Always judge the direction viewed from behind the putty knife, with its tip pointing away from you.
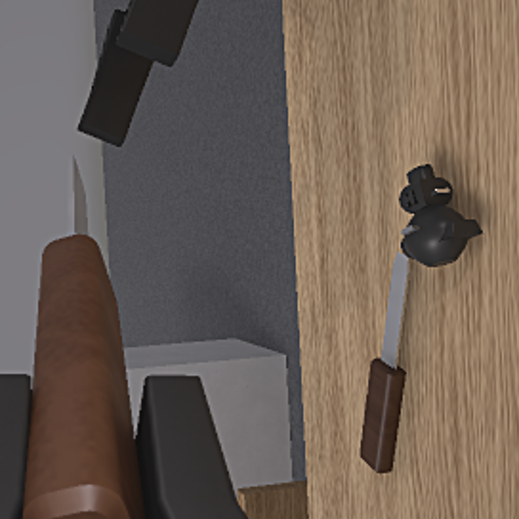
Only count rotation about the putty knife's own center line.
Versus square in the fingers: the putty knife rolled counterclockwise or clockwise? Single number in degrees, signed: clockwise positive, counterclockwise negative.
-18

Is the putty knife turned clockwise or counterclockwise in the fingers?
Counterclockwise
